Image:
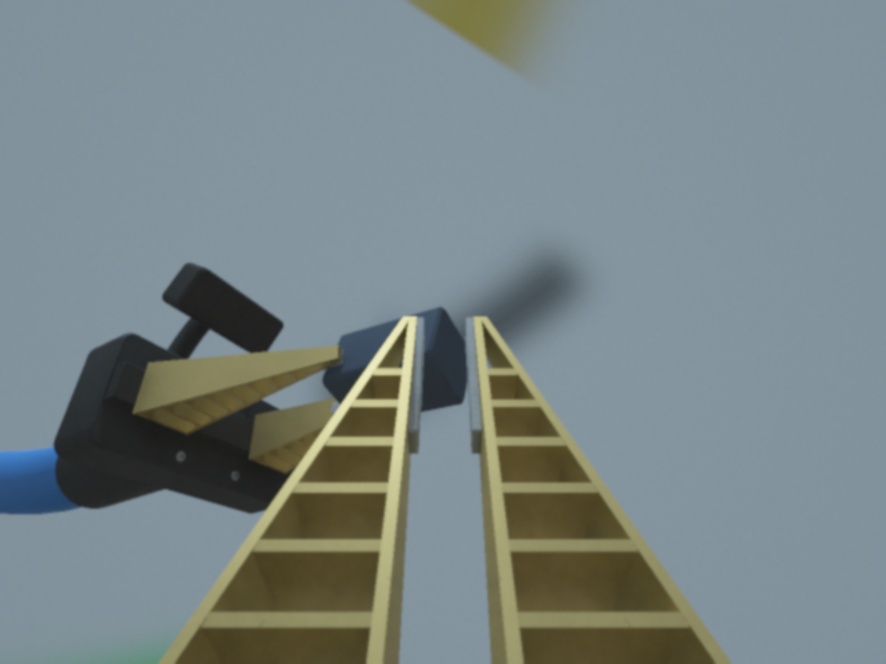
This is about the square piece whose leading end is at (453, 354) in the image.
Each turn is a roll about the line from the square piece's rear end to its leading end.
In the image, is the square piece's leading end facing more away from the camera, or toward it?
toward

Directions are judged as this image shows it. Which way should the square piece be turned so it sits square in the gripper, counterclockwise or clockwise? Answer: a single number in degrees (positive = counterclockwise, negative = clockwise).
17

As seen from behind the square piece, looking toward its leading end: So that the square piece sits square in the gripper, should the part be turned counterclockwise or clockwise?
clockwise

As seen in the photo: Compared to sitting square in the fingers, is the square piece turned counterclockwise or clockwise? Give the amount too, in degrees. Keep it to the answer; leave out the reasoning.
clockwise, 17 degrees

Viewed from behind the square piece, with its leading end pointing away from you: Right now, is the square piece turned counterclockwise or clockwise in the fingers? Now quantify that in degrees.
counterclockwise, 17 degrees
